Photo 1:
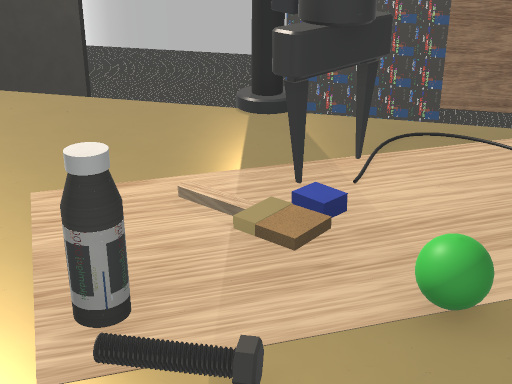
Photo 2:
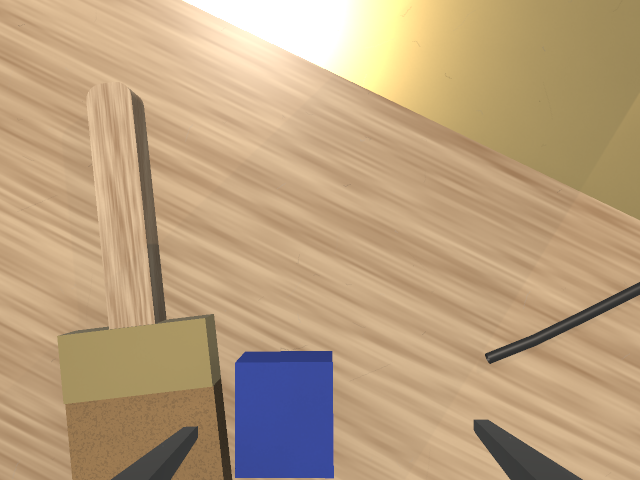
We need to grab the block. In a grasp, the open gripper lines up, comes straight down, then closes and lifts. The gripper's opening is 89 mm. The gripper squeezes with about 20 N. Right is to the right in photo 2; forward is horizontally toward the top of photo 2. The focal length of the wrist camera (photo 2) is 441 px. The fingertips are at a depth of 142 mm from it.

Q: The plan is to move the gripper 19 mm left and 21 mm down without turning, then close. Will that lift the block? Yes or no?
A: Yes

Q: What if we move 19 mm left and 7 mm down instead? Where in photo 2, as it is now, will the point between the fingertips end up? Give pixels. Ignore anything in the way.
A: (279, 419)

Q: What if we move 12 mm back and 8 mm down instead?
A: (336, 456)

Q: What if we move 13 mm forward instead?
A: (334, 388)

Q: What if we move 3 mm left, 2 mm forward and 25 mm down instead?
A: (325, 397)

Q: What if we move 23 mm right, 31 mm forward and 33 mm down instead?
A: (390, 318)
